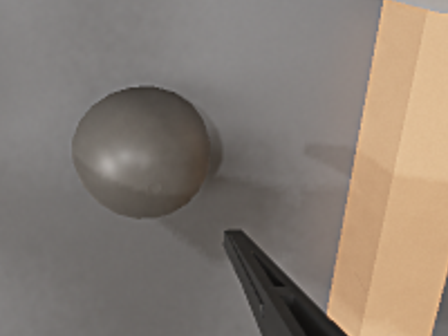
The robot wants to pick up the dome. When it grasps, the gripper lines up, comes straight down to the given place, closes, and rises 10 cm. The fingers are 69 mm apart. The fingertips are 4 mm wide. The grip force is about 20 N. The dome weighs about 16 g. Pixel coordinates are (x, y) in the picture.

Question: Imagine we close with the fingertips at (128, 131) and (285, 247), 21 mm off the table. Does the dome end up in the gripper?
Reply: No
